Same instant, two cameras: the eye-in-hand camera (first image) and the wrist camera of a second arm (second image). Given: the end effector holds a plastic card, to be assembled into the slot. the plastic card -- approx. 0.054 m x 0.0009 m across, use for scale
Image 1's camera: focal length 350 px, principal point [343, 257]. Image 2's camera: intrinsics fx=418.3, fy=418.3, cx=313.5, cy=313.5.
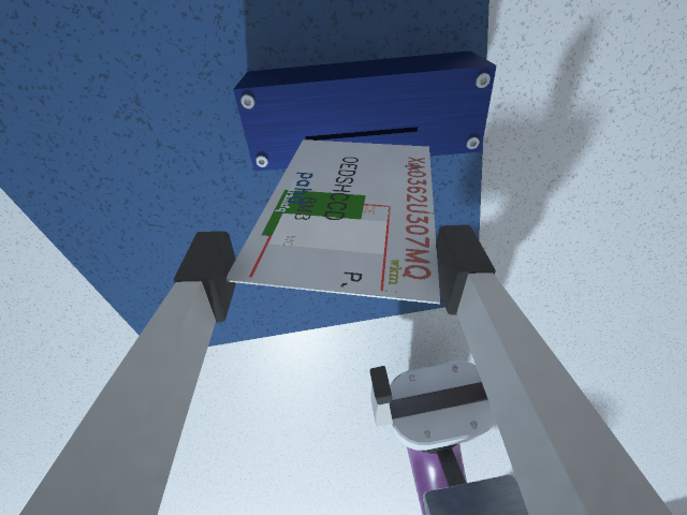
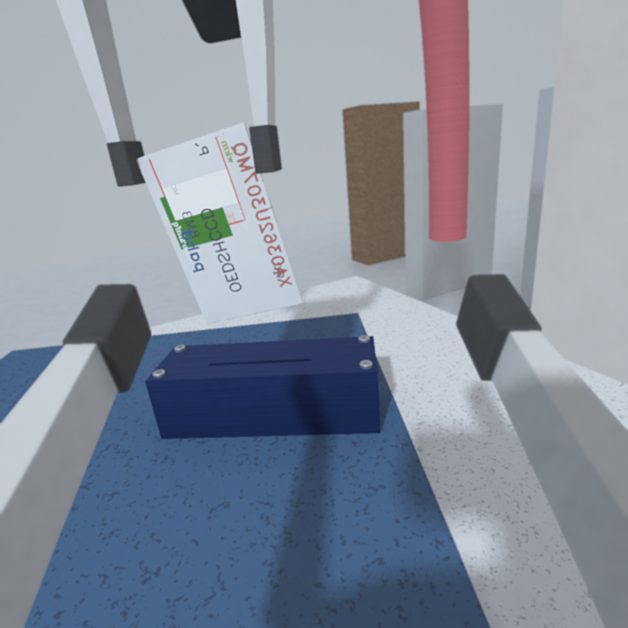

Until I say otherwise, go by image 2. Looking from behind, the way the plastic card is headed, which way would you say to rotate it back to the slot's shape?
Counterclockwise.

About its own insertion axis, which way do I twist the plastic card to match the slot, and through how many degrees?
Counterclockwise, through 4 degrees.

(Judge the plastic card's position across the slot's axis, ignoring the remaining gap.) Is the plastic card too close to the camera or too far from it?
Too far

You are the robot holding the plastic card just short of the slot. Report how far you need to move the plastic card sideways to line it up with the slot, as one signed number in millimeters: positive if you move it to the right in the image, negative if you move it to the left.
-1.1 mm

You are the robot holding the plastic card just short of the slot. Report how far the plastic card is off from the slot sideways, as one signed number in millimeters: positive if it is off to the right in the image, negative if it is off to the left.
+1.1 mm

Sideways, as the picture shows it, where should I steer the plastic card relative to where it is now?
Further left

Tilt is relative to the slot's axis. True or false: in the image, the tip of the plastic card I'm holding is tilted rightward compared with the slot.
True

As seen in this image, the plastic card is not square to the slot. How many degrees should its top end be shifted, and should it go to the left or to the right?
11 degrees, to the right
